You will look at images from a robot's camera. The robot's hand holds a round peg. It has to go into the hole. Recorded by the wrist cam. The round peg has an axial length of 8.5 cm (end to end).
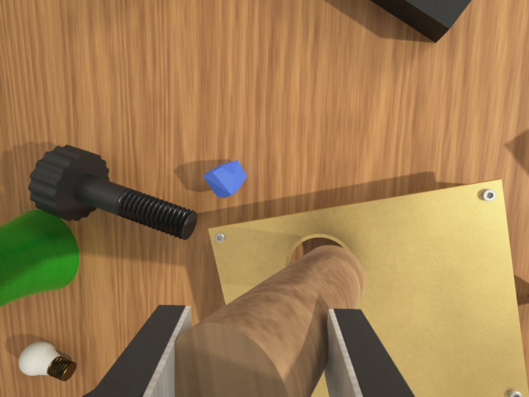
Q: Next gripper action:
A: Tilt the round peg's back end 14 degrees right and 5 degrees away from the camera, pivoting on its leading end. Move the round peg 5.3 mm left and 1.1 mm away from the camera. Then guide it straight in.
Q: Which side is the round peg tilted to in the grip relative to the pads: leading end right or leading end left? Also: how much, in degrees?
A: 25 degrees right
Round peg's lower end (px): (331, 277)
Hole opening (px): (320, 267)
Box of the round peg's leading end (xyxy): [300, 244, 365, 309]
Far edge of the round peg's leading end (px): (329, 309)
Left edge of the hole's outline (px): (289, 264)
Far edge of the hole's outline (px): (318, 296)
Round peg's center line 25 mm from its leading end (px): (314, 296)
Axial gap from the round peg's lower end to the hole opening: 13.3 mm
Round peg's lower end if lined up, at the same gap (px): (318, 278)
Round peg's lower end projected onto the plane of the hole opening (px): (331, 266)
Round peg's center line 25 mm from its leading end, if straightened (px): (331, 304)
